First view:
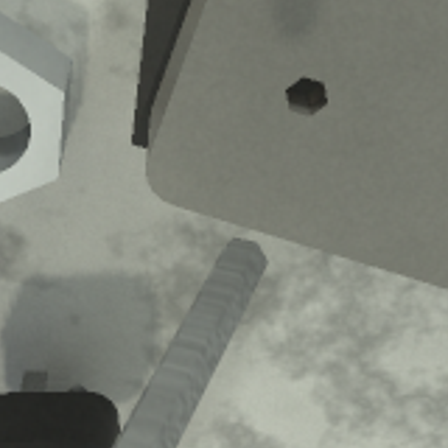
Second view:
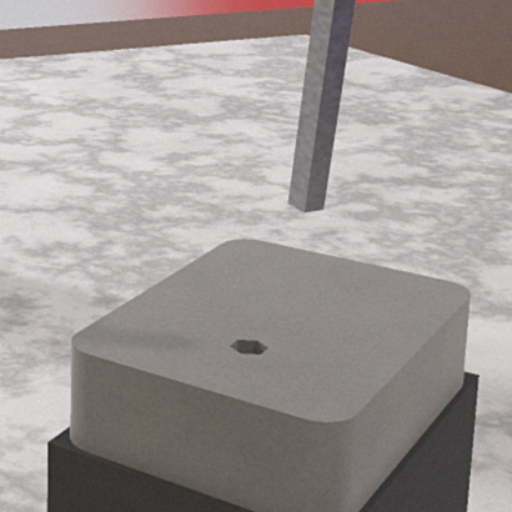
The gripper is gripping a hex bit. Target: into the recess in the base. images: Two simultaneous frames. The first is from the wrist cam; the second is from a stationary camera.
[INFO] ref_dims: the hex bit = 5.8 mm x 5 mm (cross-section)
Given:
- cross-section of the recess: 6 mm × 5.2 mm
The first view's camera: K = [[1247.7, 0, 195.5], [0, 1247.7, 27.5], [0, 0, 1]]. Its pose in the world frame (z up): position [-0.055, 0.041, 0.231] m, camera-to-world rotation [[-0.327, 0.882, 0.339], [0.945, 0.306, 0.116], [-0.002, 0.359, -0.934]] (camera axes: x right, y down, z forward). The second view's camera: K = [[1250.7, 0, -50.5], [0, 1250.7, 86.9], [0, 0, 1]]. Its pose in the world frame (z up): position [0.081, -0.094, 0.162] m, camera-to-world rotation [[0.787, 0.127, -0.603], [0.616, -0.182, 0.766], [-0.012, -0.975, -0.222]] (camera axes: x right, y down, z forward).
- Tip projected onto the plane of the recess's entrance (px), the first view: [238, 149]
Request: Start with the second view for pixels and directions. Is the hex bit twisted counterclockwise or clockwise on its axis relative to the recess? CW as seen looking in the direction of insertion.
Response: Counterclockwise
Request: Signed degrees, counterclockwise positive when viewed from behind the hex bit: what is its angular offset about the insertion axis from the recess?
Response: +18
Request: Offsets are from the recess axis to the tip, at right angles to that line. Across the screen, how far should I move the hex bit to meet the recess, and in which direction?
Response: 7 mm to the left
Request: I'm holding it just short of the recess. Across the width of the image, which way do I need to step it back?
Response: To the left.
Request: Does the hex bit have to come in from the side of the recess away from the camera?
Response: No
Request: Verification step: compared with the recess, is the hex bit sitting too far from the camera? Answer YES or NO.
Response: NO
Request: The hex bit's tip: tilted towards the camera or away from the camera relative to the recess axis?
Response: Away
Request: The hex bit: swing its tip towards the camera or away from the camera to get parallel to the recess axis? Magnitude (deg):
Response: 20° towards
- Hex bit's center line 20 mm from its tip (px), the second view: [323, 85]
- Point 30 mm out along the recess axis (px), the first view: [328, 207]
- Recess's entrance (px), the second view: [249, 347]
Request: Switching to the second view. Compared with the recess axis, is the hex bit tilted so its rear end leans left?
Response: No
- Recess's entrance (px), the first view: [306, 96]
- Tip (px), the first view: [245, 255]
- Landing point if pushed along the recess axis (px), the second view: [297, 378]
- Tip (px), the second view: [306, 202]
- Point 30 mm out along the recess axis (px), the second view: [257, 163]
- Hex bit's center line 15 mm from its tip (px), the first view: [202, 336]
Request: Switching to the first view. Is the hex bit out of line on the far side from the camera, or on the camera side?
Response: On the far side from the camera, 7 mm.
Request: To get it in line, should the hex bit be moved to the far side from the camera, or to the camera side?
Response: To the camera side, 7 mm.
